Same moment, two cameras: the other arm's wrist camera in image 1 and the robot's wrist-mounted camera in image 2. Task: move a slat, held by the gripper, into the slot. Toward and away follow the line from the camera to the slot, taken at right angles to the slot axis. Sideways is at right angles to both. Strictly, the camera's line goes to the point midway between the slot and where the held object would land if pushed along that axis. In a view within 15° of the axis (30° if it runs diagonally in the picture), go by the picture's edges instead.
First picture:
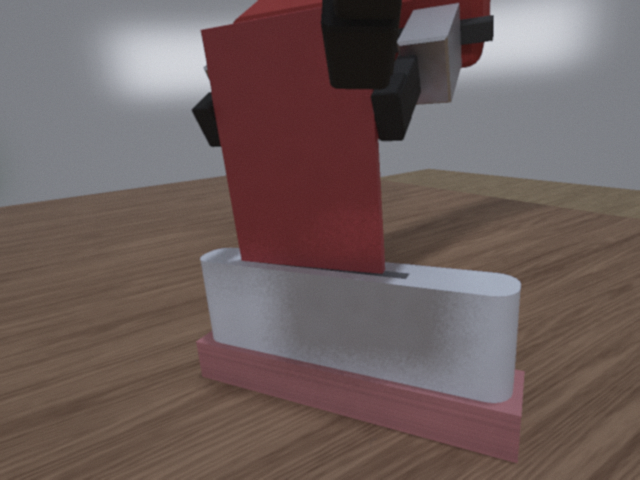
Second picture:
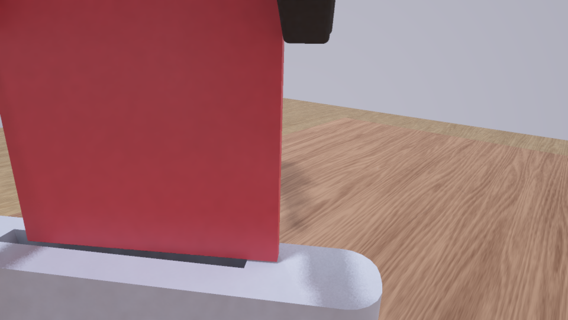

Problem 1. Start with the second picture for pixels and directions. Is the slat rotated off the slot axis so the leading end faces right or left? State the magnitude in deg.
Left, 2 deg

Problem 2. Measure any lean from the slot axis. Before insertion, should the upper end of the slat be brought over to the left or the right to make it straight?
left

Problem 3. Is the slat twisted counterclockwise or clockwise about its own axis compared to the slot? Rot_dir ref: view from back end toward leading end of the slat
Counterclockwise

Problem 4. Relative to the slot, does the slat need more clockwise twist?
Yes.

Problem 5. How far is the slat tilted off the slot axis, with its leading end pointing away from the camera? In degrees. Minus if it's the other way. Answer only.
-3

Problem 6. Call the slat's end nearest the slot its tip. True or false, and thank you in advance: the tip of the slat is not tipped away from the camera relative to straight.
True

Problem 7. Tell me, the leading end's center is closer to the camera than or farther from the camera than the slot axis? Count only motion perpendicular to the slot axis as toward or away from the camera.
Closer

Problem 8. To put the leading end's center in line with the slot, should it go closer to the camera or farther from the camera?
Farther

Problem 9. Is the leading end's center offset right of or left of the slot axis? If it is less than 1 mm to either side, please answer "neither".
Right

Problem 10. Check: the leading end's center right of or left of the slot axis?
Right

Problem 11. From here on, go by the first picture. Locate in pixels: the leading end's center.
[308, 265]

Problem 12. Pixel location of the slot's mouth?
[327, 267]

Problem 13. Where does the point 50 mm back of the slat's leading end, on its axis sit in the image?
[294, 147]

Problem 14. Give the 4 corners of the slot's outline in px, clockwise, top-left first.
[255, 262], [263, 257], [410, 273], [405, 279]

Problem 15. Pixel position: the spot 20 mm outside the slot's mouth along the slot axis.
[324, 221]

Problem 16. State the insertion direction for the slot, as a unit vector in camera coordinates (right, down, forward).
[0.07, 0.95, 0.29]

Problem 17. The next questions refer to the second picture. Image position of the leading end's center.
[151, 247]

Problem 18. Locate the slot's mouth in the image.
[119, 247]

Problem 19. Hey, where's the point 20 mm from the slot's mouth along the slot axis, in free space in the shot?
[106, 176]

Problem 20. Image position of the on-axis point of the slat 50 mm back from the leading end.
[131, 44]

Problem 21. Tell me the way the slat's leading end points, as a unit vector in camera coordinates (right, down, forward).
[-0.03, 0.96, 0.28]

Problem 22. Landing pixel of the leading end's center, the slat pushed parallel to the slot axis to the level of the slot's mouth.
[151, 248]

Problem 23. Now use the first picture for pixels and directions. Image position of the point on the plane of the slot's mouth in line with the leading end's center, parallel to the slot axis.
[308, 266]

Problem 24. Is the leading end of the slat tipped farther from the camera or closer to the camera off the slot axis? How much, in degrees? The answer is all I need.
Farther, 3 deg

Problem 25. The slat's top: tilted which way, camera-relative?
Toward the camera.
